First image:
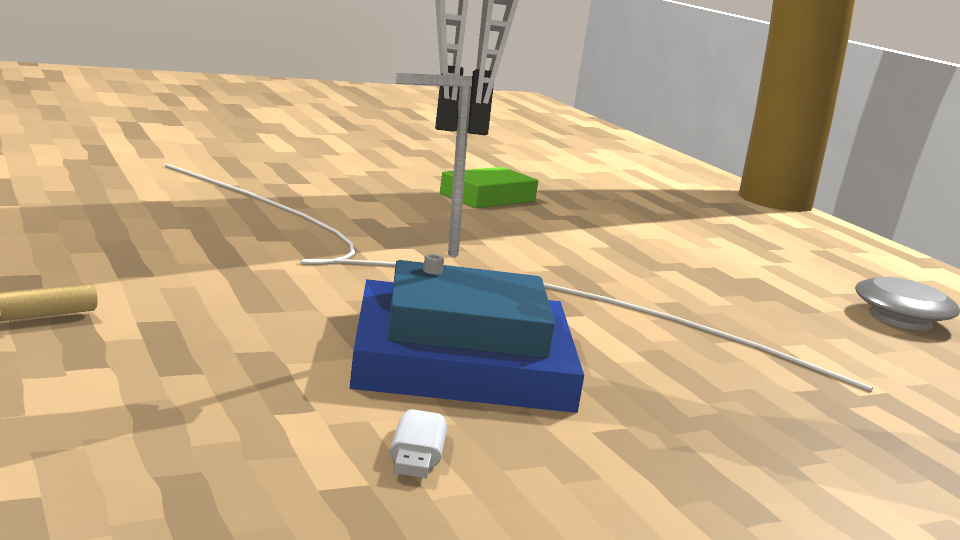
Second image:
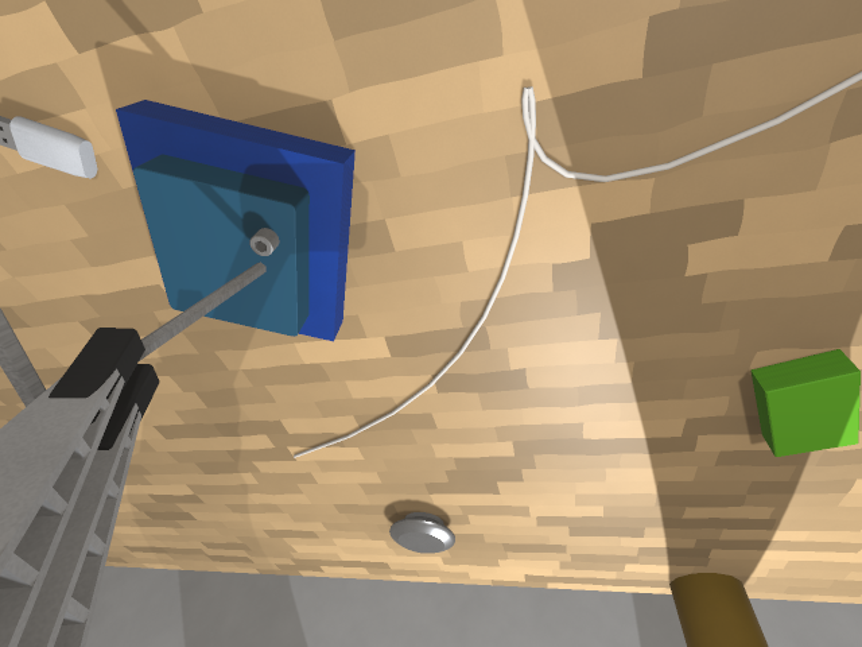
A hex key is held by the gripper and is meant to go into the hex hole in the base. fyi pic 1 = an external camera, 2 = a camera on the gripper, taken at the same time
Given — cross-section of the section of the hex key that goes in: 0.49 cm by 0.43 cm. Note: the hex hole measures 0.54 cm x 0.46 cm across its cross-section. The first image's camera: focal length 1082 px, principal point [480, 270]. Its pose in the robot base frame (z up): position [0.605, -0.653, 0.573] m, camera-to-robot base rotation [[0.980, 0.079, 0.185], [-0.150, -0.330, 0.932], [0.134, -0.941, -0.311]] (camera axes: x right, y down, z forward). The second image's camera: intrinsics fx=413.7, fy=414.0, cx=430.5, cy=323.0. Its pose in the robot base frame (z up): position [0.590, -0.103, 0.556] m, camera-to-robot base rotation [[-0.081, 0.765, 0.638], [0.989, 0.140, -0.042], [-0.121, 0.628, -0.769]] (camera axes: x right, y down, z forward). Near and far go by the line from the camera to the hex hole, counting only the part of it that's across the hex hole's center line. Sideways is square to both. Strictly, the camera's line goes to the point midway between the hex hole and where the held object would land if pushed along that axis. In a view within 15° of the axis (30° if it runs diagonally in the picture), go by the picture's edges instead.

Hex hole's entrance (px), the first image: [434, 256]
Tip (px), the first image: [453, 255]
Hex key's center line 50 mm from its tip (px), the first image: [460, 156]
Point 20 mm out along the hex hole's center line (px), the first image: [439, 215]
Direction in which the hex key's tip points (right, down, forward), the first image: [-0.08, 0.87, 0.48]
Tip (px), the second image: [261, 267]
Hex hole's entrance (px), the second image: [260, 246]
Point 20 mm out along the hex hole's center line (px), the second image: [236, 273]
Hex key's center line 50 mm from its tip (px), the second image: [161, 335]
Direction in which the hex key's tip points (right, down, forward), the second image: [0.29, -0.53, 0.80]
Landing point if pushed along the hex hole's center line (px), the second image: [263, 265]
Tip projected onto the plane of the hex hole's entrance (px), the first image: [452, 258]

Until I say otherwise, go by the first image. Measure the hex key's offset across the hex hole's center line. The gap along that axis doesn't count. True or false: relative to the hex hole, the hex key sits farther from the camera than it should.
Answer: True

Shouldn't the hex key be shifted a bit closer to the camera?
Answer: Yes

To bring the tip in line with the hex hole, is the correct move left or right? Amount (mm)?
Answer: Left, 8.5 mm

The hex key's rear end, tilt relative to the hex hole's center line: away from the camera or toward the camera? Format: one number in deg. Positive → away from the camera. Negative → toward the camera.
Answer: -11

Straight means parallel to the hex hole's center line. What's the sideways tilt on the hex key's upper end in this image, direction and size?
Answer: Left, 3°

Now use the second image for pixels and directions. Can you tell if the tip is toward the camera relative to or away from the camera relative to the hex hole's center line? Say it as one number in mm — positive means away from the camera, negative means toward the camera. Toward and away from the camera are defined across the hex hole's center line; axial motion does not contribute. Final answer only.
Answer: +6.7
